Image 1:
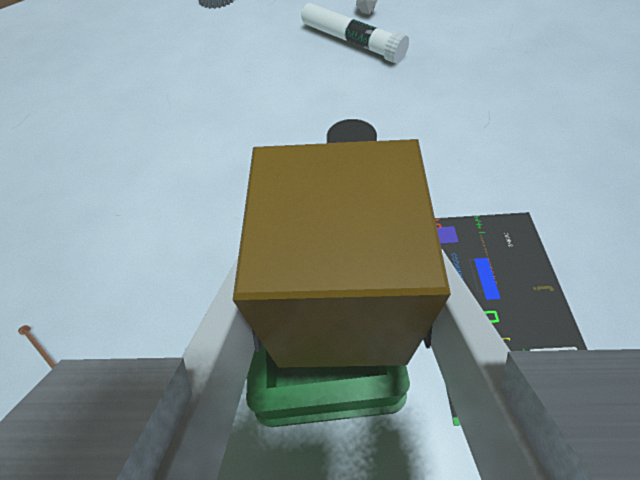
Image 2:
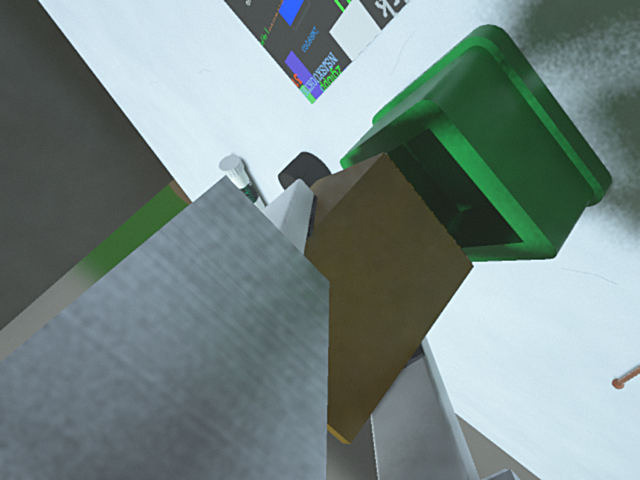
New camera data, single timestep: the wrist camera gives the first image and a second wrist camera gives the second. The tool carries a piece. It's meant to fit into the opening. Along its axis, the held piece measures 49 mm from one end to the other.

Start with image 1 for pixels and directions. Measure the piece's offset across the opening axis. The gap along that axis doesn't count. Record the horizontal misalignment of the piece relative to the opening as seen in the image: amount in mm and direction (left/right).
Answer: 7 mm right
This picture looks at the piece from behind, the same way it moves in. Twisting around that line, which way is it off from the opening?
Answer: Clockwise.
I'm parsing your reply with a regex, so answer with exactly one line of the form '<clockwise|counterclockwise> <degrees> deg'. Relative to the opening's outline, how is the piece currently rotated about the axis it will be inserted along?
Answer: clockwise 5 deg
